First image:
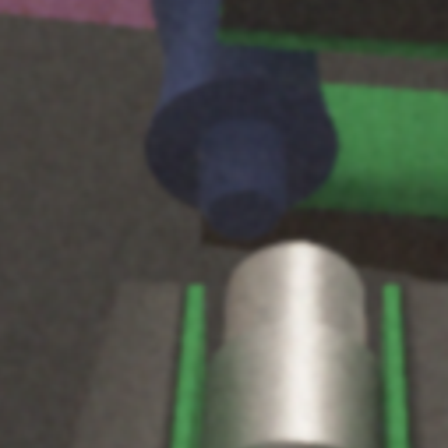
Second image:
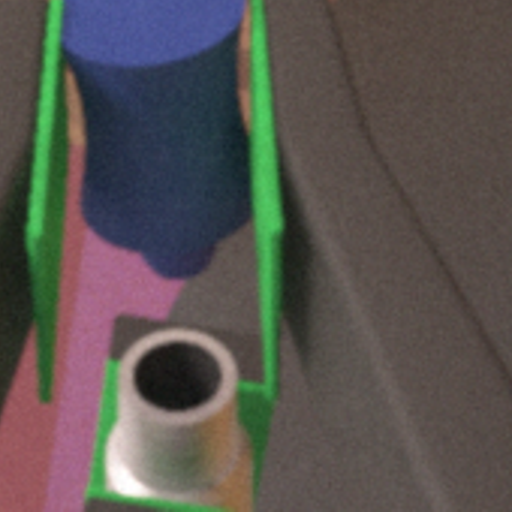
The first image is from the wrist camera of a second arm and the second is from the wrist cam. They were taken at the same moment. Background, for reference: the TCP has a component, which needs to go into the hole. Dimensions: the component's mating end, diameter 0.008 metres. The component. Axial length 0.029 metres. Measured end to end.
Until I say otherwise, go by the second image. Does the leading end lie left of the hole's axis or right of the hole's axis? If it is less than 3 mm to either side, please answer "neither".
neither

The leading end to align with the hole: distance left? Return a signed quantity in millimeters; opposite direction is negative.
1
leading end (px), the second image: (180, 257)
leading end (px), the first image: (243, 214)
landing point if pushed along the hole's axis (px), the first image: (239, 297)

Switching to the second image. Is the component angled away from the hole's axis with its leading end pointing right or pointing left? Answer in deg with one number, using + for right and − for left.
5.1
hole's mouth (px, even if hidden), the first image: (295, 296)
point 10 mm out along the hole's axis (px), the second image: (175, 299)
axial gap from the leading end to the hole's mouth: 11 mm

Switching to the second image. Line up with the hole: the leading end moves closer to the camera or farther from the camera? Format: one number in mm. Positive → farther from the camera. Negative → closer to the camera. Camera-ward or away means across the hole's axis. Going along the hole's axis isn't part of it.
-5
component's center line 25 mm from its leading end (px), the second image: (153, 46)
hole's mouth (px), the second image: (177, 375)
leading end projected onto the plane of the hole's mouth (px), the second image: (182, 338)

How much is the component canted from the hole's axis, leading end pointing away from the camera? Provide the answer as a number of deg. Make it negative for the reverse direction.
-2.9

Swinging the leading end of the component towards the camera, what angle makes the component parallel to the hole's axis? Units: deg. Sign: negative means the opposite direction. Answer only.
-2.9
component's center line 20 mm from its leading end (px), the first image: (241, 63)
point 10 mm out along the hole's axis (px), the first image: (296, 218)
